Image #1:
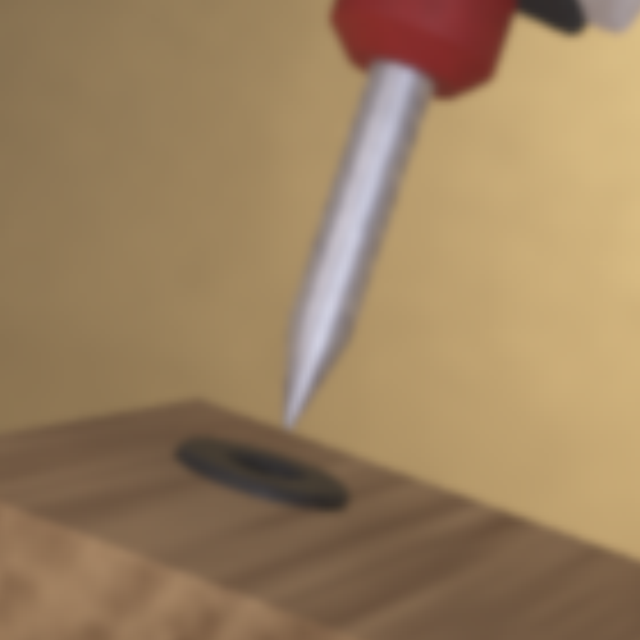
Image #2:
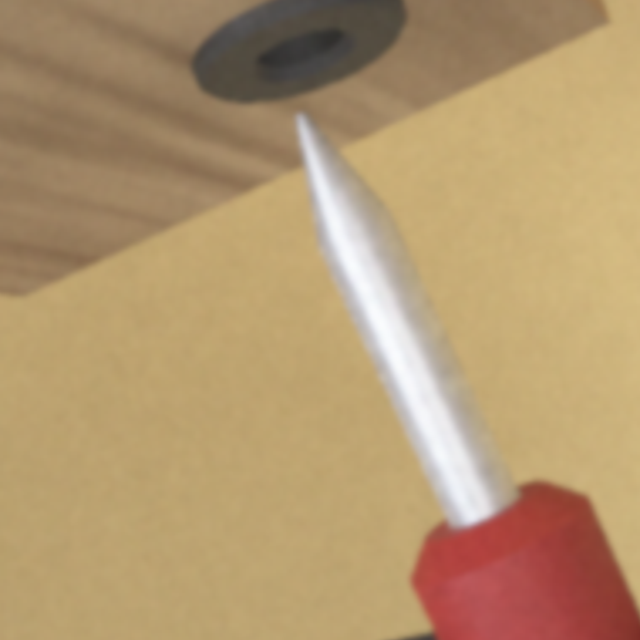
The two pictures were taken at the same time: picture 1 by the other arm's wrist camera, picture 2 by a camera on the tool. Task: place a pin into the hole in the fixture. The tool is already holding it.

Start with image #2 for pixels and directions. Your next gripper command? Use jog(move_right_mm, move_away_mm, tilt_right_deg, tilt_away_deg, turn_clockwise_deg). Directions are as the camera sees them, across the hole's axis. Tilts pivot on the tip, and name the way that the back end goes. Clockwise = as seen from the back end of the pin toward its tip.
jog(1.2, 0.3, -8, -14, 0)
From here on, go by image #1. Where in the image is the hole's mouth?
[265, 465]
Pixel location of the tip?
[287, 427]
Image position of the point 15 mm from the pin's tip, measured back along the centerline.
[353, 224]
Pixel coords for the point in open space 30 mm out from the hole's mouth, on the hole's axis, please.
[384, 43]
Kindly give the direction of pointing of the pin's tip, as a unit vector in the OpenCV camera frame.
[-0.32, 0.94, 0.09]
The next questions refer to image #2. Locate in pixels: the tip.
[300, 114]
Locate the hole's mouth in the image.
[303, 56]
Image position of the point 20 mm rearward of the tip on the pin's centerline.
[445, 425]
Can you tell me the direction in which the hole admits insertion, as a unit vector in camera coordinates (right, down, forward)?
[-0.30, -0.95, -0.02]
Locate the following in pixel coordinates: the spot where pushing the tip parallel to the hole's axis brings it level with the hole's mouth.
[284, 60]
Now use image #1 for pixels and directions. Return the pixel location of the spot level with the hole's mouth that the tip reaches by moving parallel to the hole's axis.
[274, 470]
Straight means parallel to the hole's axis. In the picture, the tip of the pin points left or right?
left
